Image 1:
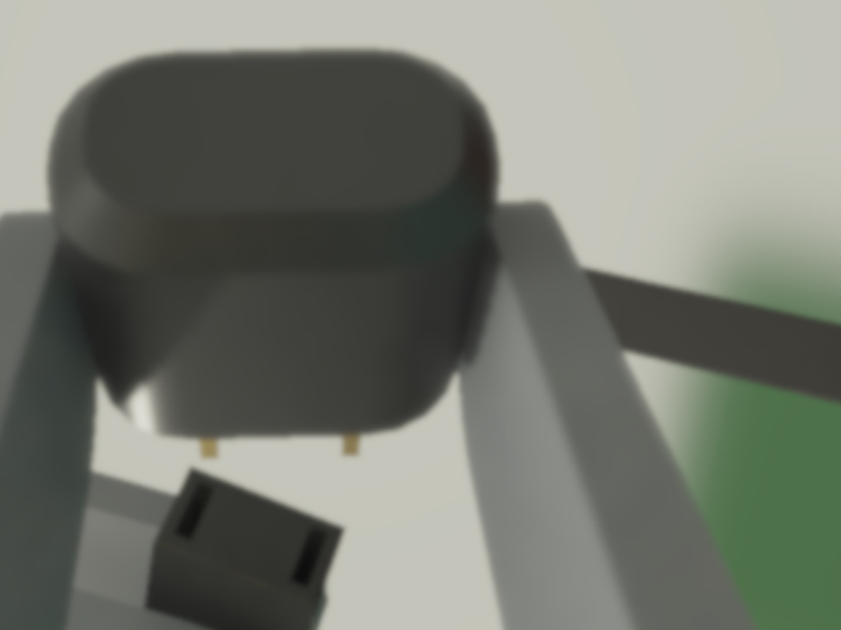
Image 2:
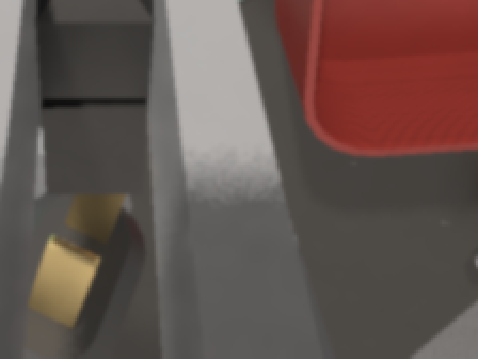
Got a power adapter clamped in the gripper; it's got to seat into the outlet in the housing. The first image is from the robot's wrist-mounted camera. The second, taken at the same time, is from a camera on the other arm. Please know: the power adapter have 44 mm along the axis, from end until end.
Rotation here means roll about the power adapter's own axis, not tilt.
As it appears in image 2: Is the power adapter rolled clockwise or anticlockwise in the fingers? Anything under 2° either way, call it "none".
none
